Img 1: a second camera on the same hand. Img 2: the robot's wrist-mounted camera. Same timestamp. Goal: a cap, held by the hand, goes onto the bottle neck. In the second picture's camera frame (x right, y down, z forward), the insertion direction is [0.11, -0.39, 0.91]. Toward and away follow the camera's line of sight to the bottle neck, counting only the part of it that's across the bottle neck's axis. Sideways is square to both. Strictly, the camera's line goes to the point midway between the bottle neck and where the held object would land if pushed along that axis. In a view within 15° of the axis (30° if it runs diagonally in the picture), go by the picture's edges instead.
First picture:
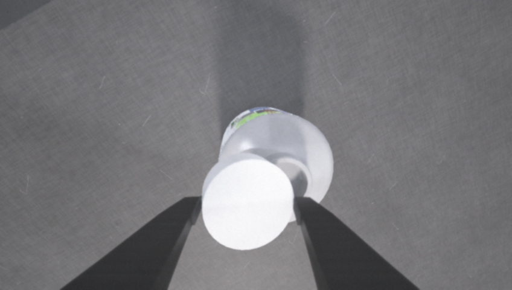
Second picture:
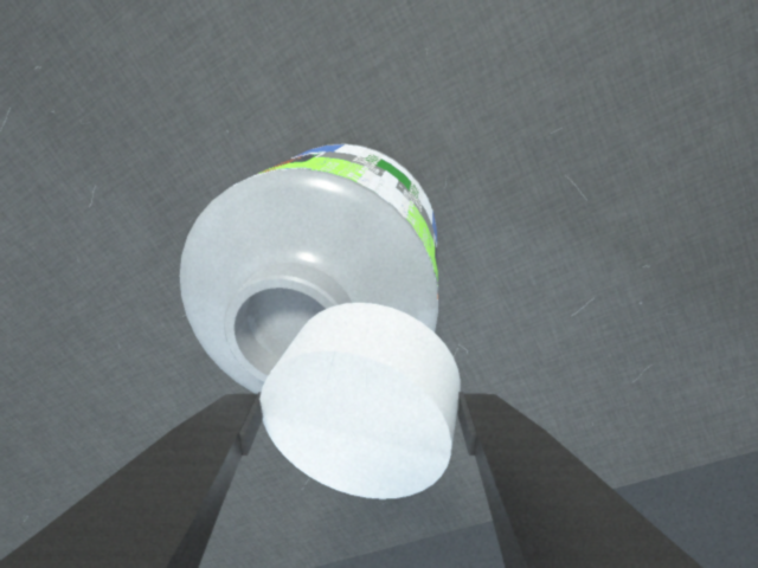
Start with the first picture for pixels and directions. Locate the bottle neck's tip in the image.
(284,185)
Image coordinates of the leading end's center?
(242,191)
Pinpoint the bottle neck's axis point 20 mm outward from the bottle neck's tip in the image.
(294,202)
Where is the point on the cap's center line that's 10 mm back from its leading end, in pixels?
(246,199)
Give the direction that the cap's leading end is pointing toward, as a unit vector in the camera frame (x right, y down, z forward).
[-0.25, -0.13, 0.96]
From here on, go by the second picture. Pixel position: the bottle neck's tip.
(286,337)
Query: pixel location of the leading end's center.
(374,375)
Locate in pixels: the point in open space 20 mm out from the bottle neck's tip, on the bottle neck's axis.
(259,380)
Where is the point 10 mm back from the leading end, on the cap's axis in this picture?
(362,404)
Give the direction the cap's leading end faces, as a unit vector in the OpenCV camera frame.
[0.25, -0.48, 0.84]
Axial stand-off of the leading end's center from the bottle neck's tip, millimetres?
11.1 mm
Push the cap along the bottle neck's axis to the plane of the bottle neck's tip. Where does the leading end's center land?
(379,351)
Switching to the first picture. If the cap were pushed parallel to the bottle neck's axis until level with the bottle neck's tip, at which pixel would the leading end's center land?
(241,183)
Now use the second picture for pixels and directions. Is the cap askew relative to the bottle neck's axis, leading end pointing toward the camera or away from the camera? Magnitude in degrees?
9° toward
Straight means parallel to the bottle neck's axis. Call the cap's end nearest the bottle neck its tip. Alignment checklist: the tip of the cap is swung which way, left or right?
right
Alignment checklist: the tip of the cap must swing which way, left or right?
left
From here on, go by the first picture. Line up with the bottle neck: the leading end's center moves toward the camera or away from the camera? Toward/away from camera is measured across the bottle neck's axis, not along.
Away
